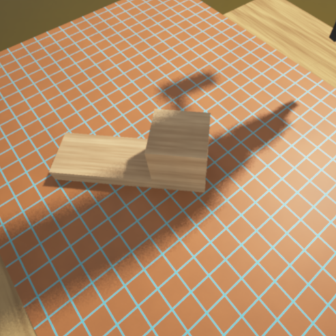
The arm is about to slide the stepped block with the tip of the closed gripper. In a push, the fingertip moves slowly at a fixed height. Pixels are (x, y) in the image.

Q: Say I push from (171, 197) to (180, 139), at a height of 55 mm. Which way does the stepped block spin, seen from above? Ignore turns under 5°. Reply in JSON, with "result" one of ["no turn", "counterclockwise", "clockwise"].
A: {"result": "counterclockwise"}
